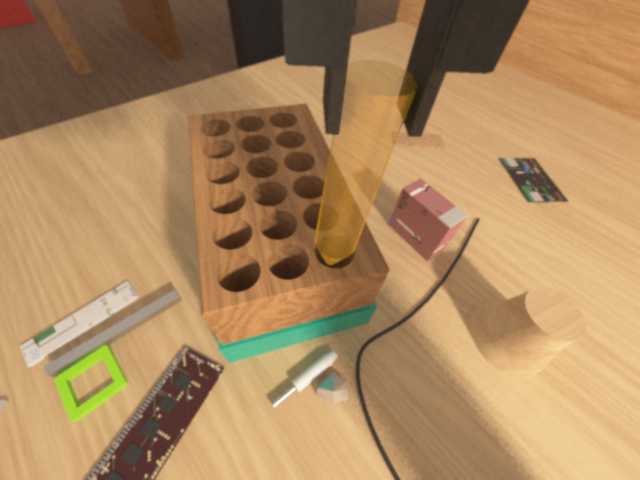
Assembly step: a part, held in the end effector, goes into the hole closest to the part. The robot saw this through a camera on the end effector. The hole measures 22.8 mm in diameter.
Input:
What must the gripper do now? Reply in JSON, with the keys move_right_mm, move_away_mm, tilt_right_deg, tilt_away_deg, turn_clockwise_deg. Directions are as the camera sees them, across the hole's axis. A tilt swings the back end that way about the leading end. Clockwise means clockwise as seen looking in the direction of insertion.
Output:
{"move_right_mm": 1.7, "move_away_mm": 7.0, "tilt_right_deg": -3, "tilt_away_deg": 0, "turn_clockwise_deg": 0}
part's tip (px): (330,260)
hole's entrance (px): (334,251)
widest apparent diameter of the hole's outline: 40 px
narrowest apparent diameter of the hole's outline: 33 px
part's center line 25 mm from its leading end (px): (337,233)
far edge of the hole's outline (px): (337,235)
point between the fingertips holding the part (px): (369,118)
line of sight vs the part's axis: 33°
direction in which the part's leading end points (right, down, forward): [-0.12, 0.58, 0.81]
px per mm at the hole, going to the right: 1.8
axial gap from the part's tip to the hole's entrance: 0.3 mm
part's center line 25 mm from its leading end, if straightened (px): (334,233)
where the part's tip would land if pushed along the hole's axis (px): (330,261)
